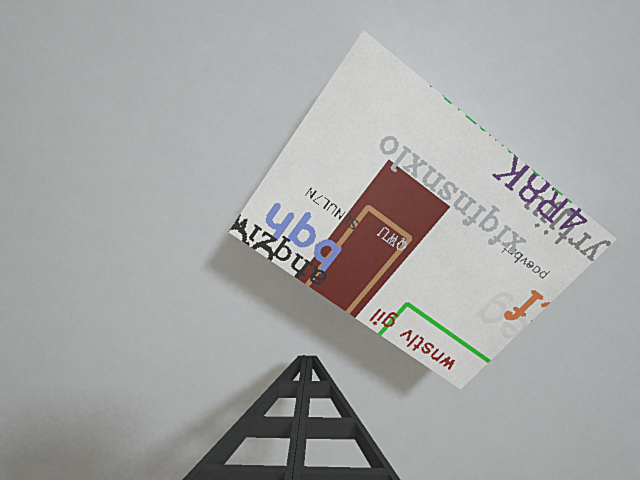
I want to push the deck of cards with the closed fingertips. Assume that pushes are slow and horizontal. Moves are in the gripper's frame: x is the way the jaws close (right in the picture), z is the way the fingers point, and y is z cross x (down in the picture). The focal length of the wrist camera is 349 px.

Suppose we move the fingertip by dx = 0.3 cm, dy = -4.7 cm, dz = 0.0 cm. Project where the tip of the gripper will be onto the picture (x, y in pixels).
(313, 242)

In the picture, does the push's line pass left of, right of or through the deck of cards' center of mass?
Left of it

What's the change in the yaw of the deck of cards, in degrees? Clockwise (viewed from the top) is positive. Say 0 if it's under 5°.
17
